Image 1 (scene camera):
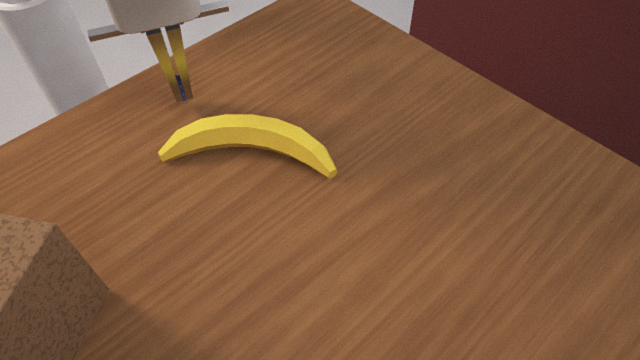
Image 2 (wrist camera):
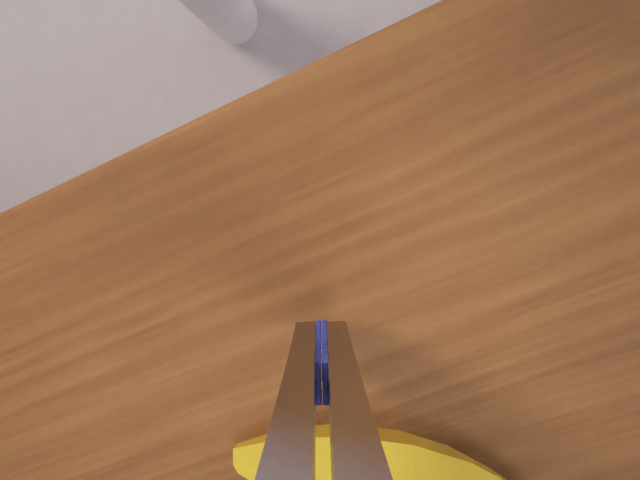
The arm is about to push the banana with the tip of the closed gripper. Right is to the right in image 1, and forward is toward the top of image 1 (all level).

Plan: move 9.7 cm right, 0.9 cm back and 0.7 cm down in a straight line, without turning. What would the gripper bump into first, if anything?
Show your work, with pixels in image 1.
Path of the gripper's tip: (183, 96) to (276, 105)
Height above the table: 1.4 cm to 0.7 cm
Nothing is in the way.
Answer: Nothing
